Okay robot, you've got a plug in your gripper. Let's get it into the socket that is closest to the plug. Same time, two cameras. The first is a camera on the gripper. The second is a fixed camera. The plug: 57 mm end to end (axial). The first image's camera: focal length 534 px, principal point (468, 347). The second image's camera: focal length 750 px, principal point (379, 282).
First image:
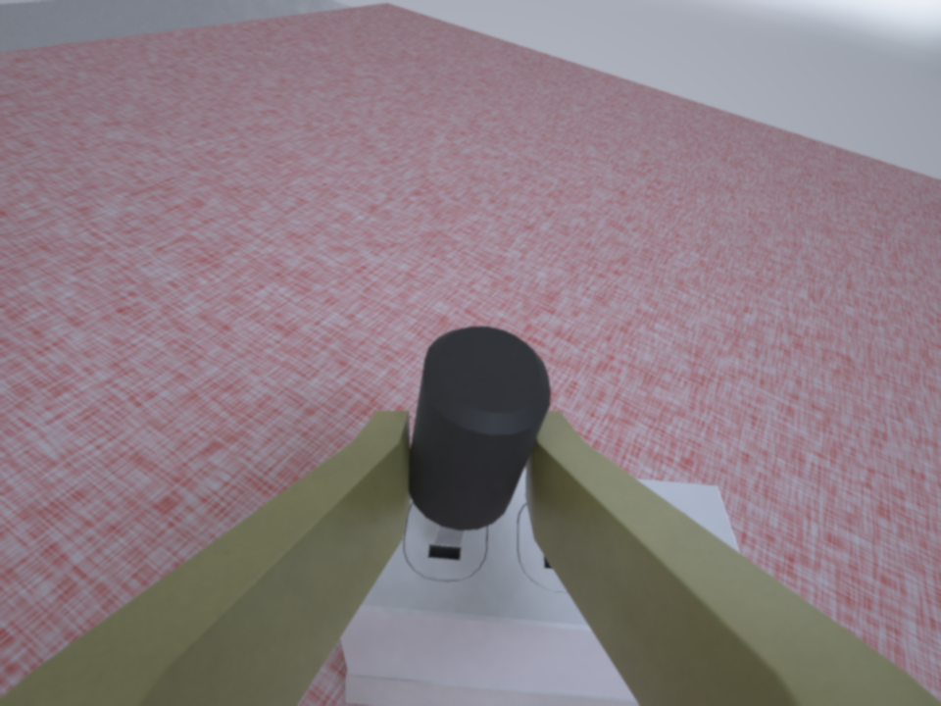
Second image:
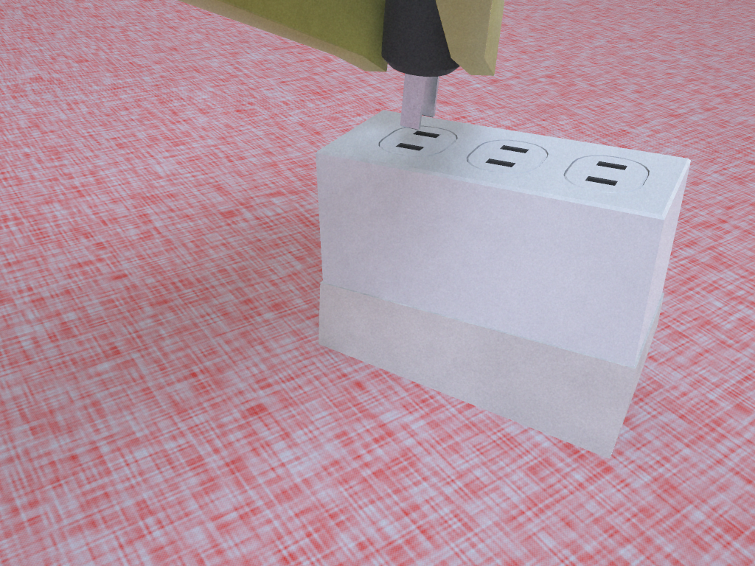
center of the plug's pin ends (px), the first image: (447, 520)
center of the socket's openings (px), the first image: (446, 530)
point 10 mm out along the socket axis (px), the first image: (448, 510)
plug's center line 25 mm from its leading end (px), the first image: (463, 464)
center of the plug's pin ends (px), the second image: (417, 121)
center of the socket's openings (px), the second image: (418, 140)
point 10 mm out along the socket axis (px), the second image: (418, 110)
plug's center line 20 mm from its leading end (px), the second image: (424, 59)
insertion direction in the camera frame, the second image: [0.01, 0.86, 0.52]
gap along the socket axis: 6.7 mm
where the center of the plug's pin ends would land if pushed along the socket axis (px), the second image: (417, 141)
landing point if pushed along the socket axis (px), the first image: (446, 533)
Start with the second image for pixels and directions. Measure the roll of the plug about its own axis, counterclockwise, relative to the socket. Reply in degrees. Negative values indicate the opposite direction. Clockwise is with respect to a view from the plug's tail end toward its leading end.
3
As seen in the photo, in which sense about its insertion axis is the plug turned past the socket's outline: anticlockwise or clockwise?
anticlockwise
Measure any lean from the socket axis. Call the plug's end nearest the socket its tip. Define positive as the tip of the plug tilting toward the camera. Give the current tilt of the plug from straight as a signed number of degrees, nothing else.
-2
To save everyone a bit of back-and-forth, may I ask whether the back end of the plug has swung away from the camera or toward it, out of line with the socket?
Toward
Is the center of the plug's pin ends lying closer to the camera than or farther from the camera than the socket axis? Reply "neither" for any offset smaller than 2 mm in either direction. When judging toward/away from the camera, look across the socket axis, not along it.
neither
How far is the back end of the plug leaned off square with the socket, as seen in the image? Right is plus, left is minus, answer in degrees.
5°
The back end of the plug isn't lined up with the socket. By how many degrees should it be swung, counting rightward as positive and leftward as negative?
-5°
